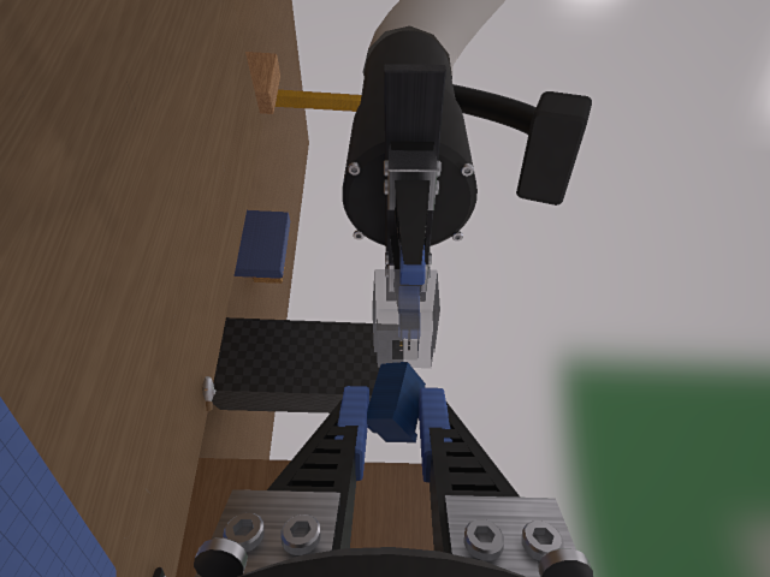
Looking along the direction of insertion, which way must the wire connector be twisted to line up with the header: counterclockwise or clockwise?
clockwise
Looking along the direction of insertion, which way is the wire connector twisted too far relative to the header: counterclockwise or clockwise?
counterclockwise
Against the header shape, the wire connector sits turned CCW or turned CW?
CCW
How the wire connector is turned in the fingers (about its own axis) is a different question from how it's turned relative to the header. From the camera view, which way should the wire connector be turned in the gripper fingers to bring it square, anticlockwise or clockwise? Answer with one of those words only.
clockwise
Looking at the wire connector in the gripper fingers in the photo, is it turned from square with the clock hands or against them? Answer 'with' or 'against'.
against
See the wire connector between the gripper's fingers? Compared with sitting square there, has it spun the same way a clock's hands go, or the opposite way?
It has spun the opposite way to a clock's hands, by 29.1°.
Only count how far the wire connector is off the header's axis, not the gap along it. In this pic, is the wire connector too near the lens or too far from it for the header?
Too near
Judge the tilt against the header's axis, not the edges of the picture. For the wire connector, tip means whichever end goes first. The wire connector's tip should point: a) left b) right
a
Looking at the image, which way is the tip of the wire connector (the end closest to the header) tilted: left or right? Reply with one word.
right
